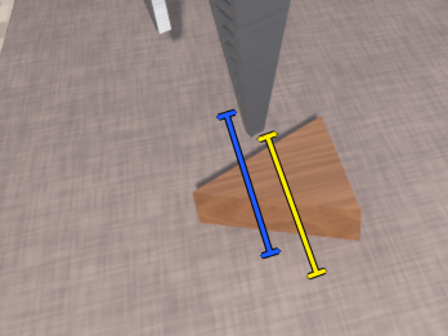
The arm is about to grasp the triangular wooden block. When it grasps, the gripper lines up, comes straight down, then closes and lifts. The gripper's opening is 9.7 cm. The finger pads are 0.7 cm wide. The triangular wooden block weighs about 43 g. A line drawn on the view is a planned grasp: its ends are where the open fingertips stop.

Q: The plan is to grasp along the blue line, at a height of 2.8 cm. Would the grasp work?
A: No
